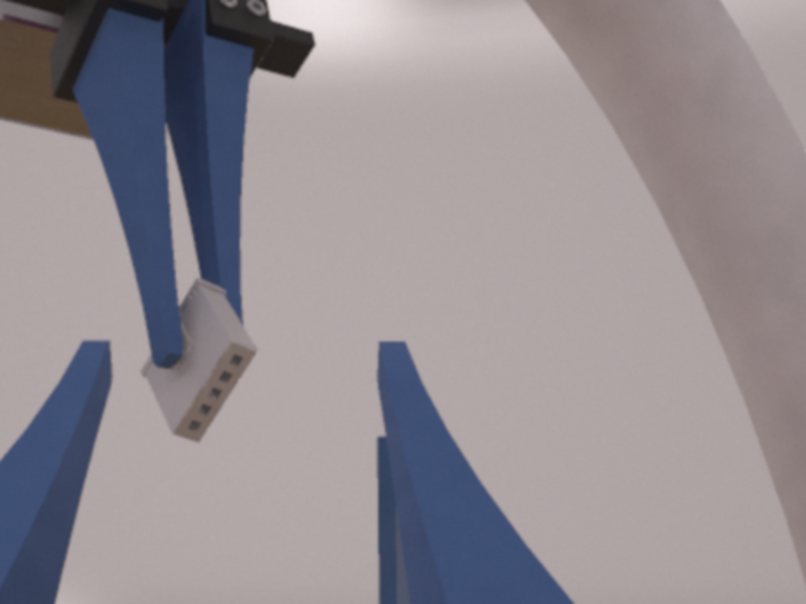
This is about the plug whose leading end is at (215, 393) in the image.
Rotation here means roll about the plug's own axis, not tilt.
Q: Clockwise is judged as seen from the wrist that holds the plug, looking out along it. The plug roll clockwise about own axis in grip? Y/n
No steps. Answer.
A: no
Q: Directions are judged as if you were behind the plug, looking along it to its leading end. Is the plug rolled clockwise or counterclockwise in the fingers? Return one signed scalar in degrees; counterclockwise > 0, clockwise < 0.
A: 13
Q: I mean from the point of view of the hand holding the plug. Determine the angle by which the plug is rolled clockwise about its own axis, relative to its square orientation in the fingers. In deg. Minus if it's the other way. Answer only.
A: -13
